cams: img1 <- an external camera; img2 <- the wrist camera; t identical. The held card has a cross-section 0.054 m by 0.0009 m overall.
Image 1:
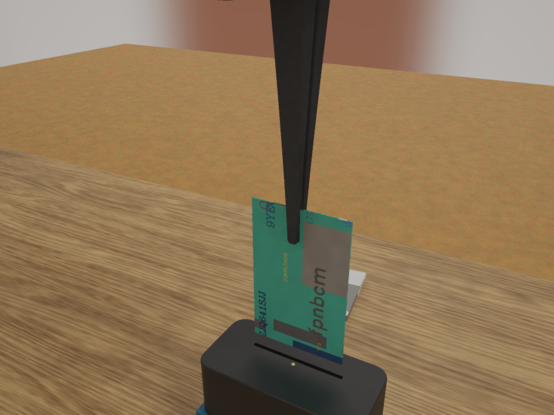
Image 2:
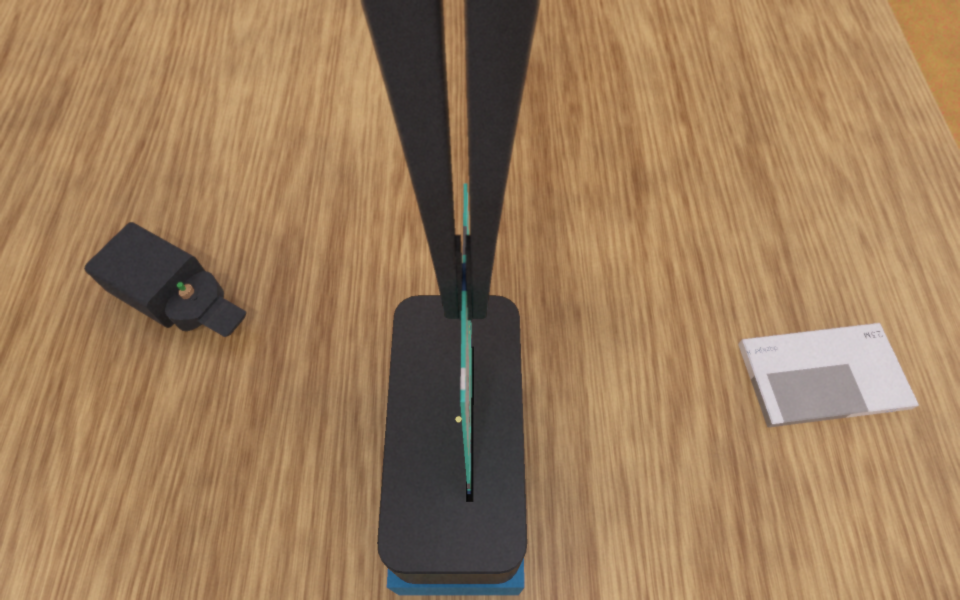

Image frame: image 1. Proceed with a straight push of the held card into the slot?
Yes. It's lined up and straight, so push it straight in.
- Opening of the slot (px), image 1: (296, 360)
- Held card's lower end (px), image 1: (296, 347)
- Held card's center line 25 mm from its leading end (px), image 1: (297, 311)
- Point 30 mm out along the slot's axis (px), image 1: (297, 317)
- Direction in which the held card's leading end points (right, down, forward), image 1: [0.00, 0.90, 0.44]
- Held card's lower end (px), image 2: (469, 411)
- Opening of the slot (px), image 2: (470, 419)
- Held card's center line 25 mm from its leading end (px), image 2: (468, 384)
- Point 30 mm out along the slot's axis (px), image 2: (468, 388)
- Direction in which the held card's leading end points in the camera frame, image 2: [0.00, 0.48, 0.88]
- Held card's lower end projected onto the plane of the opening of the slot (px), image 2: (470, 419)
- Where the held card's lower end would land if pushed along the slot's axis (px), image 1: (296, 360)
